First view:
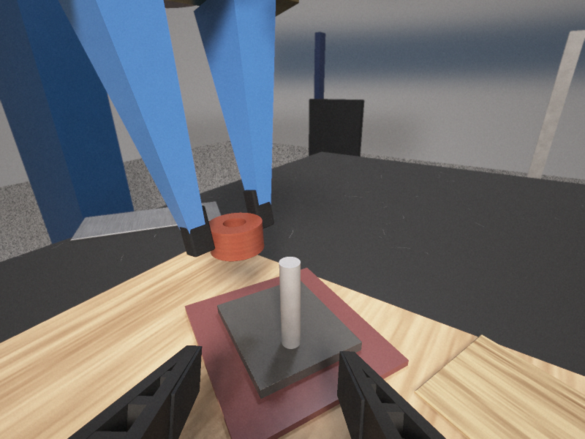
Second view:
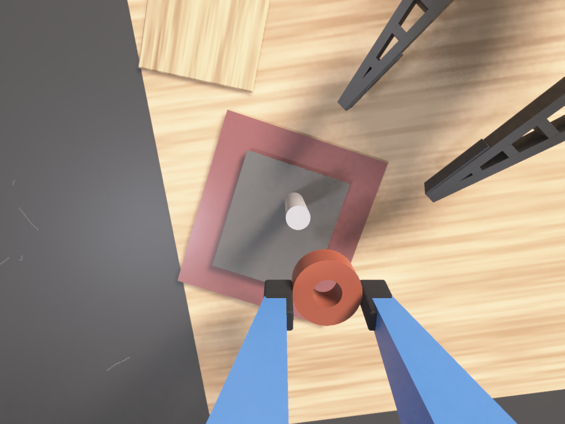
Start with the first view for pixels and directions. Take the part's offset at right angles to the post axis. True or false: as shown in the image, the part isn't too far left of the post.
False
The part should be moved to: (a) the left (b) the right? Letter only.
b
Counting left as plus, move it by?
-24.8 mm
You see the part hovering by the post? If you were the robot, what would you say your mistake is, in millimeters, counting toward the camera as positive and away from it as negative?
-12.8 mm
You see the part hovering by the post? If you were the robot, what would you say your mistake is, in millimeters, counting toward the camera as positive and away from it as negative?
-12.8 mm
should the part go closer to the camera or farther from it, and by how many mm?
closer to the camera, 12.8 mm
